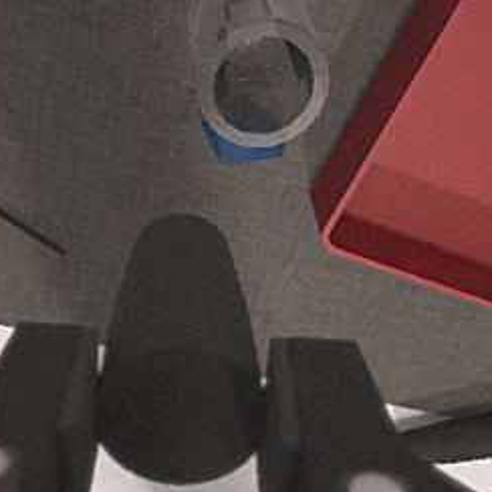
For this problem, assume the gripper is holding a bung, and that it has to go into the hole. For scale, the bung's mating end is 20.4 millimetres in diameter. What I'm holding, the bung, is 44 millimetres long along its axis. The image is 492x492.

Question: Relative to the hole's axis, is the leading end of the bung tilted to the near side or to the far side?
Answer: Far side
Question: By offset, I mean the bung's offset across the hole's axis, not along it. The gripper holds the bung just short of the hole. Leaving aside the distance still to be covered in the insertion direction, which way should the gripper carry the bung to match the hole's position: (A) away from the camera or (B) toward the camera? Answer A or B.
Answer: B
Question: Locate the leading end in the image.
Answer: (180, 259)
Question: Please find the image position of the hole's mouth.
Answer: (263, 87)
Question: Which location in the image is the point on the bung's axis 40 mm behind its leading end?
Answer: (179, 400)
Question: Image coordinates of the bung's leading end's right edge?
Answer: (230, 252)
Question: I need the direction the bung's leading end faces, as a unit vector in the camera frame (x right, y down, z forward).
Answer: [0.08, -0.53, 0.84]
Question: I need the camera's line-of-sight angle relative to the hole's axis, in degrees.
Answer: 21°
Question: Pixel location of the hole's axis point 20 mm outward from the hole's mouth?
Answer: (271, 125)
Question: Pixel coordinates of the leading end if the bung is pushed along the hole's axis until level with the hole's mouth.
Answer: (180, 135)
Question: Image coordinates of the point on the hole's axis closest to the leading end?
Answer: (289, 203)
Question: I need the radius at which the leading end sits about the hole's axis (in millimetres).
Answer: 20.2 mm
